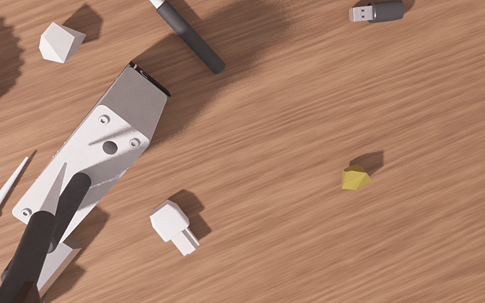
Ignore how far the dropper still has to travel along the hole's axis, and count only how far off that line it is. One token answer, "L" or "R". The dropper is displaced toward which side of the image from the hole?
L
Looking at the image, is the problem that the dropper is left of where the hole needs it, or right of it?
It's left of it.
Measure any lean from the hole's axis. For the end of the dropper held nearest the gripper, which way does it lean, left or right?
right
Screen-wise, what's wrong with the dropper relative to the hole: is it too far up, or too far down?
It's too far down on the screen.
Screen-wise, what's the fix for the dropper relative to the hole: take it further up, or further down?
Take it further up on the screen.
